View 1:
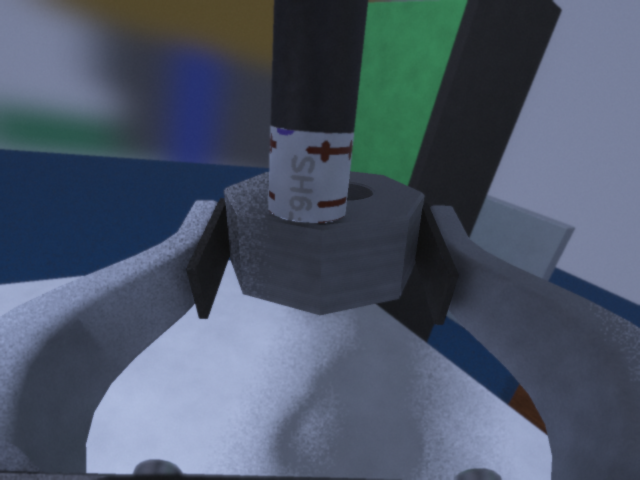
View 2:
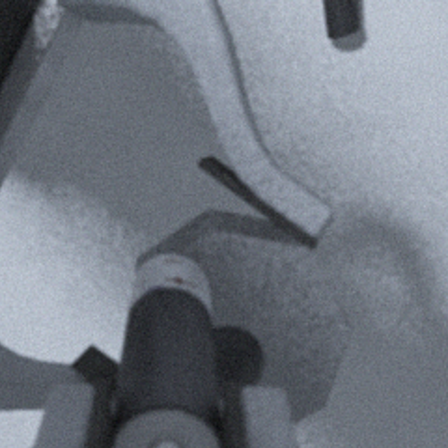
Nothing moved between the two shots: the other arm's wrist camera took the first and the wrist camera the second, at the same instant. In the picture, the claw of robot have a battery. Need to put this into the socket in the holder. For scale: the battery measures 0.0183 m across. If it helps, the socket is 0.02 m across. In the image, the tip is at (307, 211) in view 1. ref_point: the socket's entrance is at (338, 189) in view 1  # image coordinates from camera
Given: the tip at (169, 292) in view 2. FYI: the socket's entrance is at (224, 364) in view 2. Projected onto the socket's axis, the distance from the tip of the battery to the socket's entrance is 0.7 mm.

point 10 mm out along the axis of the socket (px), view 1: (339, 155)
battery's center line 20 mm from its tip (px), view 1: (312, 123)
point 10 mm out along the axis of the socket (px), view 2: (227, 381)
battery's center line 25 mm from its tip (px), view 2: (168, 340)
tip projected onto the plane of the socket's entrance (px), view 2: (169, 291)
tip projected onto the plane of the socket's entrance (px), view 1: (307, 214)

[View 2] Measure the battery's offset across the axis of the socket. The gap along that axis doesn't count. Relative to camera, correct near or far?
Far

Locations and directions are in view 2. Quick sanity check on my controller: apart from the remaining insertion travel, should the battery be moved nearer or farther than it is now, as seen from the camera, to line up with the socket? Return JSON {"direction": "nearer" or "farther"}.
{"direction": "farther"}

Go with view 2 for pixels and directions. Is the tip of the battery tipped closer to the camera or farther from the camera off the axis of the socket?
closer

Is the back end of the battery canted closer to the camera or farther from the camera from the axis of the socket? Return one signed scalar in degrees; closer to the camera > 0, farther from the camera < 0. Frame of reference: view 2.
-4
